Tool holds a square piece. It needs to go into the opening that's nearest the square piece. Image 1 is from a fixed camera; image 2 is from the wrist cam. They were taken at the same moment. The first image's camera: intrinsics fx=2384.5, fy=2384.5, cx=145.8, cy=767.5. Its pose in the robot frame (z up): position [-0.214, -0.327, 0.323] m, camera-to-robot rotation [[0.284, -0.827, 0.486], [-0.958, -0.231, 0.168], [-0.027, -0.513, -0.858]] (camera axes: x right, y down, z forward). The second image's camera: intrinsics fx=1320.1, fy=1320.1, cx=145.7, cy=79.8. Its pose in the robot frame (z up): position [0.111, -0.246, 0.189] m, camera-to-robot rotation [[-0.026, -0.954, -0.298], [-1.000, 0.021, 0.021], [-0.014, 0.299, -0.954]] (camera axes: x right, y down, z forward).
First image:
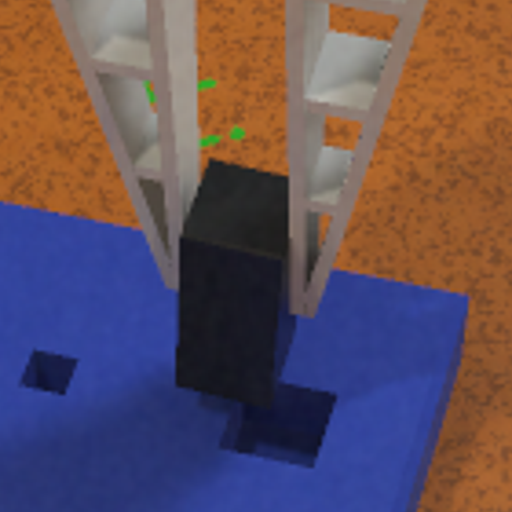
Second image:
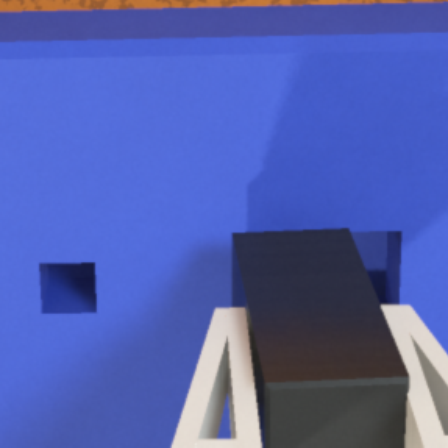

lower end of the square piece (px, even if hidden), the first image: [235, 361]
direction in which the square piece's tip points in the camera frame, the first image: [-0.01, 0.46, 0.89]
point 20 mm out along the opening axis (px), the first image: [281, 338]
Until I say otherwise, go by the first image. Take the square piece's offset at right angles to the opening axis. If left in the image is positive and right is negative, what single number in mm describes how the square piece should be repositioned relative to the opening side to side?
-7.1 mm
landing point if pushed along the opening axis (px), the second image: [284, 257]
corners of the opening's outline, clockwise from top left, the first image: [243, 374], [337, 394], [313, 468], [217, 448]
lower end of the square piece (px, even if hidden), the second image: [289, 280]
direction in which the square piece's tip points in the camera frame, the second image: [-0.04, -0.34, 0.94]
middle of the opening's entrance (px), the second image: [343, 283]
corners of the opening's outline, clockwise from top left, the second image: [287, 232], [401, 230], [398, 332], [287, 334]
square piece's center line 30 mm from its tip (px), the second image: [325, 406]
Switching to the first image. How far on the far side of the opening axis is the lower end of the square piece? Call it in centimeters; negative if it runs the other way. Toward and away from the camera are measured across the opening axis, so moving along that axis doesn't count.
+0.61
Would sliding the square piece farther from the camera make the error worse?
Yes
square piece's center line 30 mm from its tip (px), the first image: [243, 238]
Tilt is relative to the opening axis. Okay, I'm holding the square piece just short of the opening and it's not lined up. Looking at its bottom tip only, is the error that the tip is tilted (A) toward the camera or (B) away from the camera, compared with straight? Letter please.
B
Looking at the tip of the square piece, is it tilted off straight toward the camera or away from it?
Away
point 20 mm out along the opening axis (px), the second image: [364, 353]
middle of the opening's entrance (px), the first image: [278, 421]
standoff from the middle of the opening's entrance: 0.73 cm
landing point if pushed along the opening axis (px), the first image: [235, 391]
